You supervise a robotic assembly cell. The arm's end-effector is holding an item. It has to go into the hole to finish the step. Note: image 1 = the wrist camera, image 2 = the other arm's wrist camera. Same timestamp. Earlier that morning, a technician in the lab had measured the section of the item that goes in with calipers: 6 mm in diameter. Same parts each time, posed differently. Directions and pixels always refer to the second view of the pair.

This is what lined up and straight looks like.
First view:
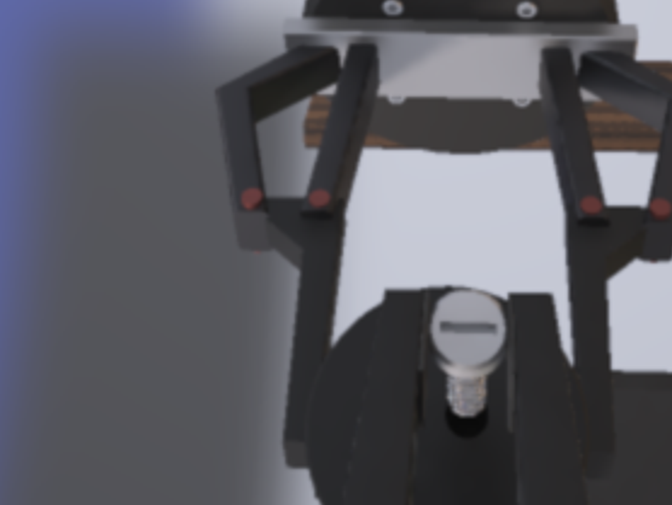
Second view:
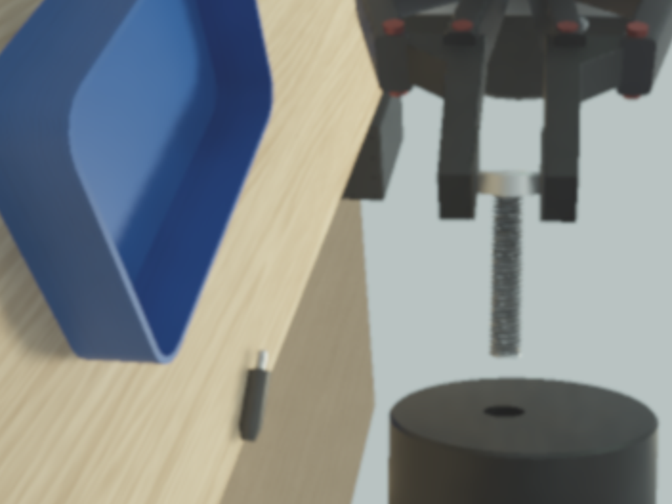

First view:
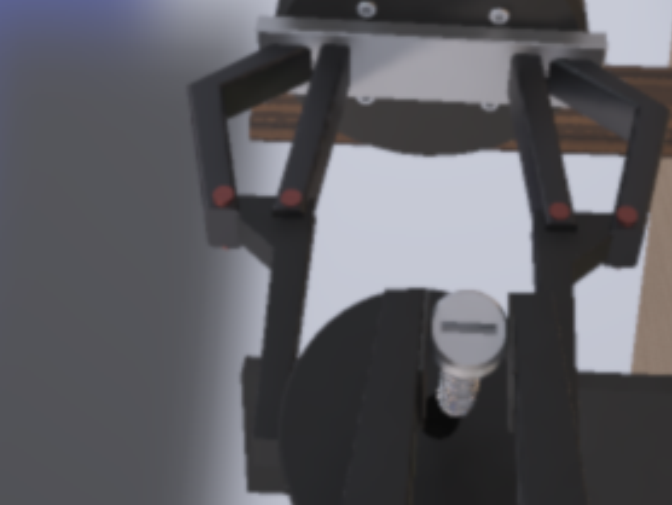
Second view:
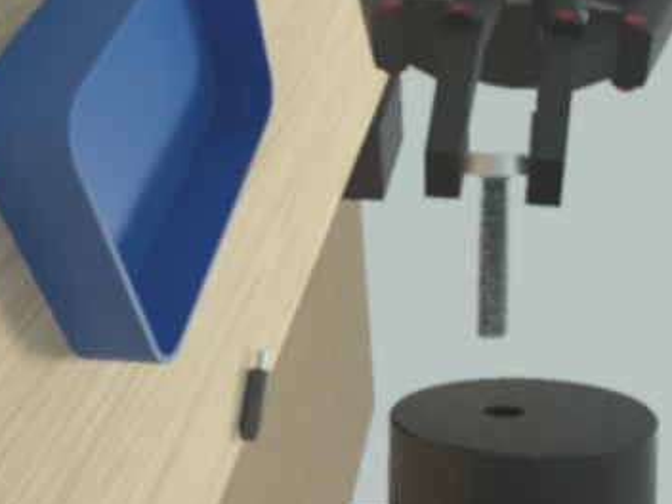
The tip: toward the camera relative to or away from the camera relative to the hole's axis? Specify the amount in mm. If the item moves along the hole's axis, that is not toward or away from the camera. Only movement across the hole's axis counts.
0.5 mm away

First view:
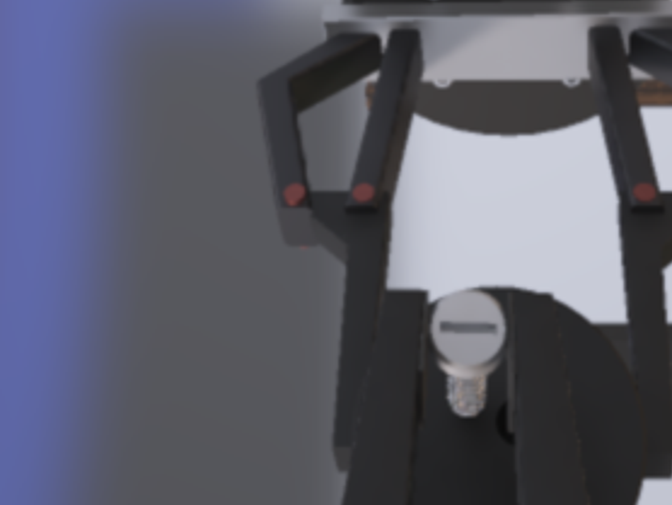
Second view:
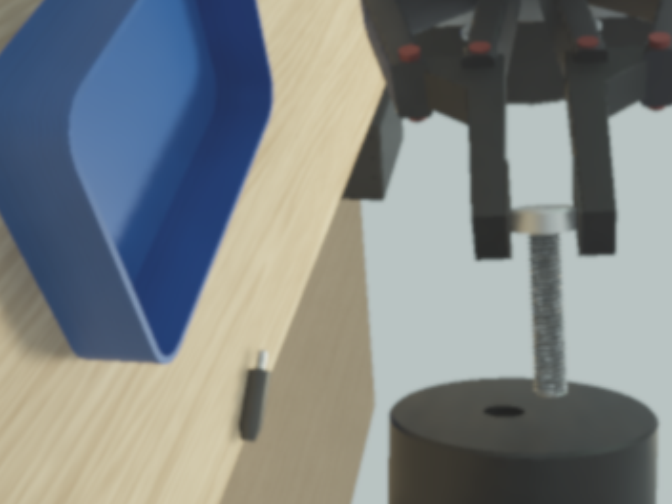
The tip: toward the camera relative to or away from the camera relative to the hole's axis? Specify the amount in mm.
2.6 mm toward

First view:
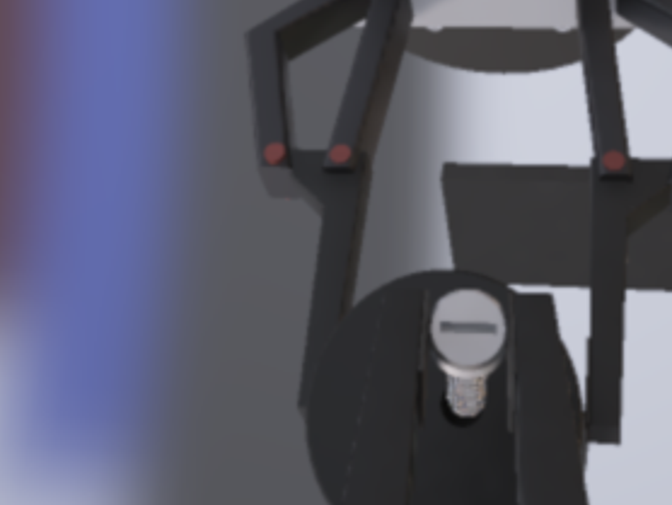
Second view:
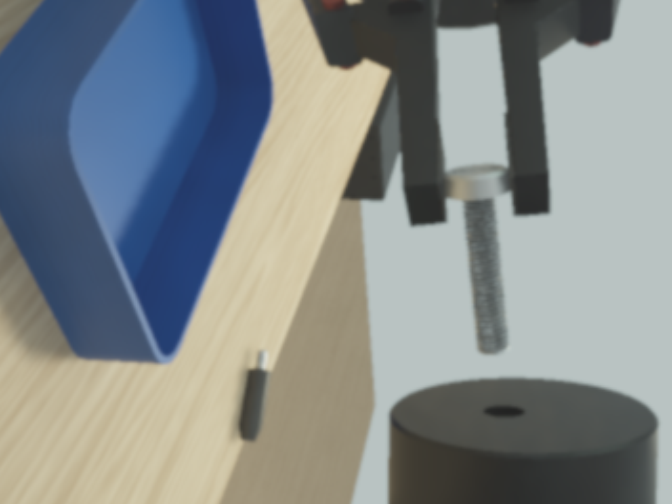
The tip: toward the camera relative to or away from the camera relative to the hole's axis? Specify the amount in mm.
0.1 mm away

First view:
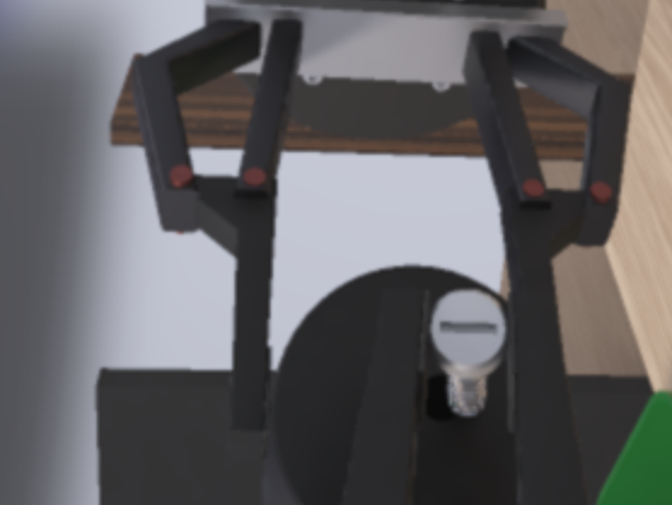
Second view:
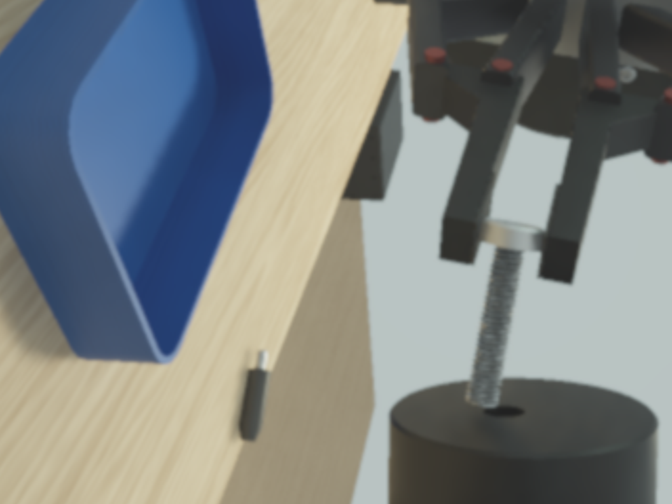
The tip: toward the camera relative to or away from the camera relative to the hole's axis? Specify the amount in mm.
0.4 mm away
